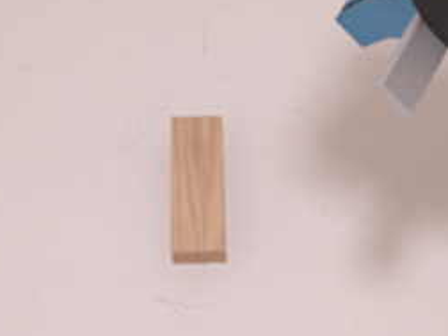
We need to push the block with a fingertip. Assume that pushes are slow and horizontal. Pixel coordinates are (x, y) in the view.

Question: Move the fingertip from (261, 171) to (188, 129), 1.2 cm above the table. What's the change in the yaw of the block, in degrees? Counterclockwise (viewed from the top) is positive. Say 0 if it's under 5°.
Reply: 29
